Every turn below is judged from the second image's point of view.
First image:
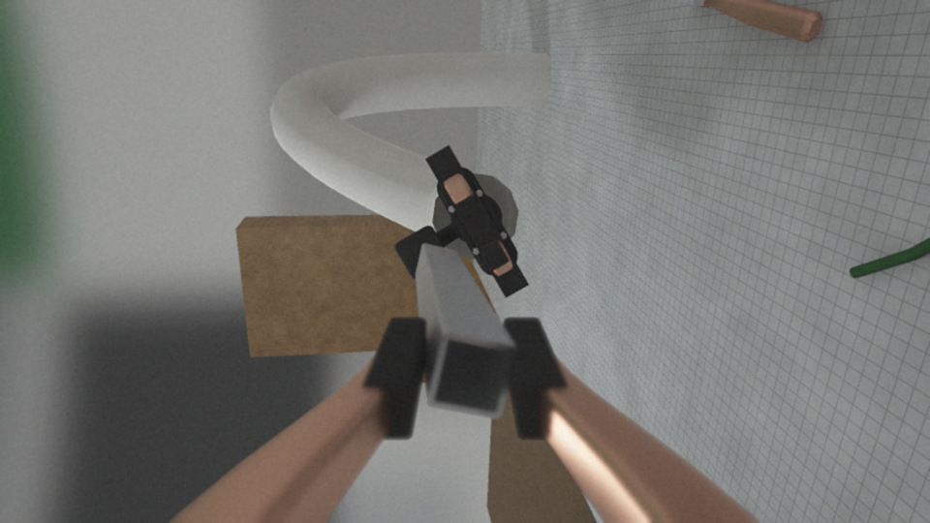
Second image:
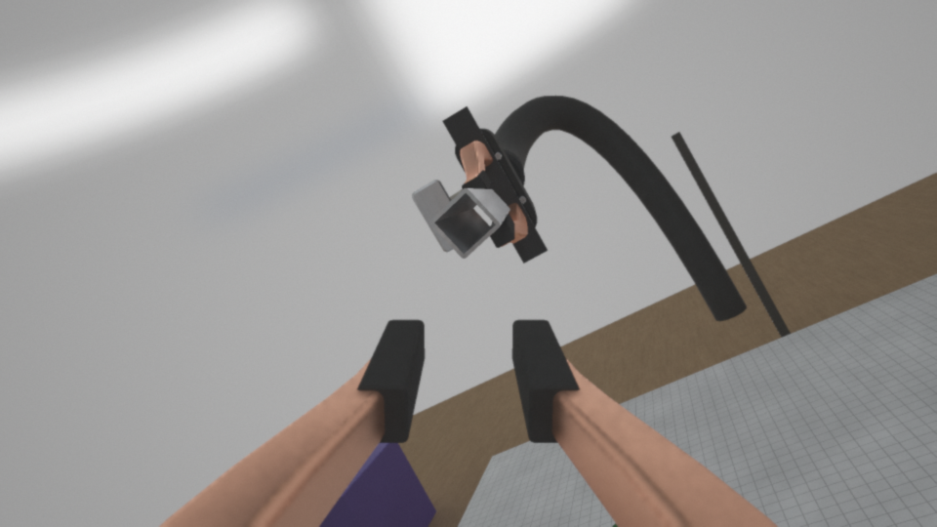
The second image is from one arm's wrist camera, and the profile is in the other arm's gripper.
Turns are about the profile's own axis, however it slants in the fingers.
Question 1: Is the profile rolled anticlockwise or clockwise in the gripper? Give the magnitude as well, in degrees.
13° anticlockwise

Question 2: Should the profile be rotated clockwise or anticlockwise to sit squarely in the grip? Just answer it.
Clockwise
